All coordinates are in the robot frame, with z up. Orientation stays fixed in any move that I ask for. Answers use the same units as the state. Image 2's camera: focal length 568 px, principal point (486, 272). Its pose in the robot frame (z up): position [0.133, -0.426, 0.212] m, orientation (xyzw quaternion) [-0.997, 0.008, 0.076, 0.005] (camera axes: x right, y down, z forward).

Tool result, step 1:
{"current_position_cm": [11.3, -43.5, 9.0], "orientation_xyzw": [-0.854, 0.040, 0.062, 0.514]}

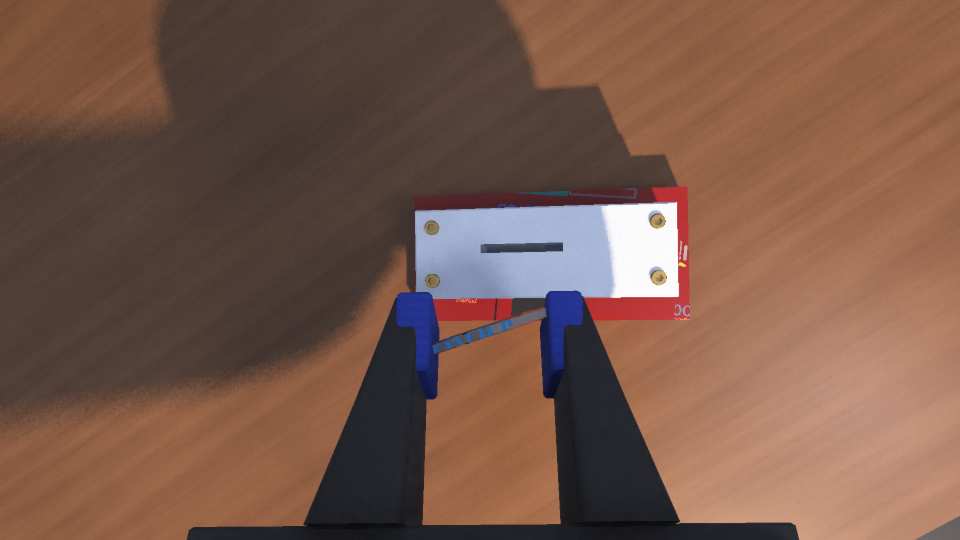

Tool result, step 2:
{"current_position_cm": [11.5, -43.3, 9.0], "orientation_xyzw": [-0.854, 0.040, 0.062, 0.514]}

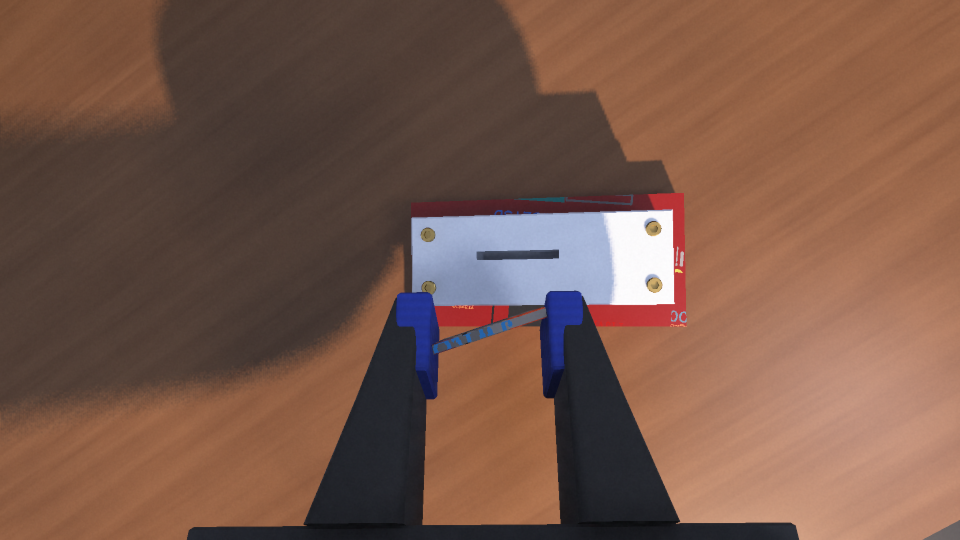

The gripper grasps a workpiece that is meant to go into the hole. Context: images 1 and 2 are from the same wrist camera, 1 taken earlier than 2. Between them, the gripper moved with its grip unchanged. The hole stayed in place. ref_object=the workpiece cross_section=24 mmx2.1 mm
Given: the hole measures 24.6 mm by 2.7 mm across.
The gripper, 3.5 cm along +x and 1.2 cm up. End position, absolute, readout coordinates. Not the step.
[15.0, -43.3, 10.2]

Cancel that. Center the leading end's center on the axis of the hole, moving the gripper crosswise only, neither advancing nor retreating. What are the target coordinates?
[12.0, -41.4, 9.0]

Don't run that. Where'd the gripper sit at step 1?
[11.3, -43.5, 9.0]

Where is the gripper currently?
[11.5, -43.3, 9.0]
